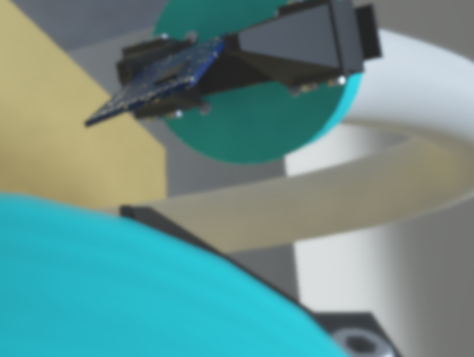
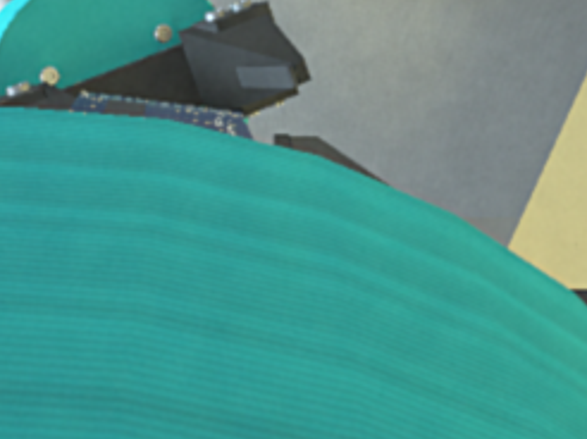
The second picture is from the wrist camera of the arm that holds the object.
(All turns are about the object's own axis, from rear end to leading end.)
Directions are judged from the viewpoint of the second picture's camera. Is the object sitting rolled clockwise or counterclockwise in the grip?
clockwise
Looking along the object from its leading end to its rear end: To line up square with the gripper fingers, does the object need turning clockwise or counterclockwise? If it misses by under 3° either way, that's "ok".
clockwise
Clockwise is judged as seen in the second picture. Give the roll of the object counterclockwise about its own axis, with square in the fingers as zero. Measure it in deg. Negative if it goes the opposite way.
-8
